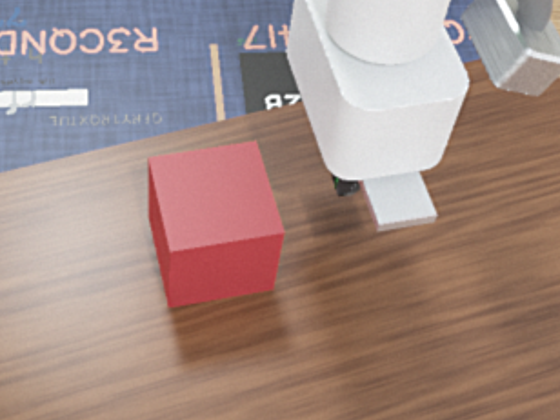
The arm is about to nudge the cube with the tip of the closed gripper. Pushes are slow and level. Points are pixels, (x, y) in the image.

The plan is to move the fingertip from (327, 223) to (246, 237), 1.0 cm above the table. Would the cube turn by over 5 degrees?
No
